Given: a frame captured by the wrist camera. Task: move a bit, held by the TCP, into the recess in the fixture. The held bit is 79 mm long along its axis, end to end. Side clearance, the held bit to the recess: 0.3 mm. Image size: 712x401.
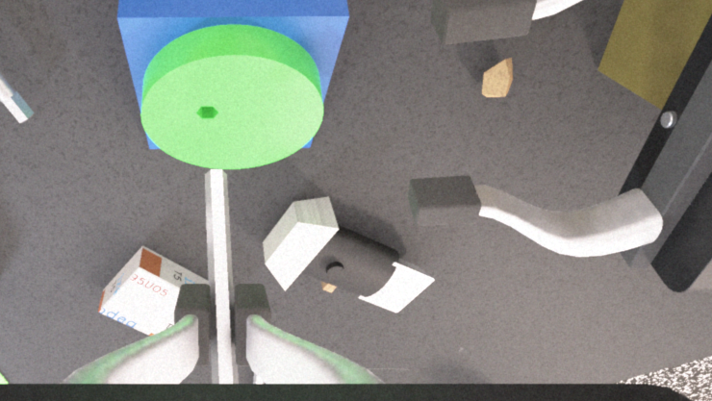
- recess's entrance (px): [207, 112]
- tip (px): [215, 173]
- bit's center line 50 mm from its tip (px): [222, 328]
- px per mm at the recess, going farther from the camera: 1.8
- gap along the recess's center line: 26 mm
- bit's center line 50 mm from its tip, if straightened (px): [216, 328]
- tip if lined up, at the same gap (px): [207, 177]
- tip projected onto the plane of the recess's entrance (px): [215, 107]
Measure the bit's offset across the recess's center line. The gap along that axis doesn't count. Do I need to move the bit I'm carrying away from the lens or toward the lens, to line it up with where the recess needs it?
I need to move it away from the lens.
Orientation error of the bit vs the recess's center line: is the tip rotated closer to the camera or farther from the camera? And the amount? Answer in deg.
closer, 1 degree
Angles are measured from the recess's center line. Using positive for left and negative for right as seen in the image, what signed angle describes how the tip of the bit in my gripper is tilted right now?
2°
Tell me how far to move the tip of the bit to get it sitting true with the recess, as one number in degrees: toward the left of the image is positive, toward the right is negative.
-2°
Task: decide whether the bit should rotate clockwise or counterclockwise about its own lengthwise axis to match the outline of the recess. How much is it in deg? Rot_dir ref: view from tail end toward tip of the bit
counterclockwise, 4 degrees
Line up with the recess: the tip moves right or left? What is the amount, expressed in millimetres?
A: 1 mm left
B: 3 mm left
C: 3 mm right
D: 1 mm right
B
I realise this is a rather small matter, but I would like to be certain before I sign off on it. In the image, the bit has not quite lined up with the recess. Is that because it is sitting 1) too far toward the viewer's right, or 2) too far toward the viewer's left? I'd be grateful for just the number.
1
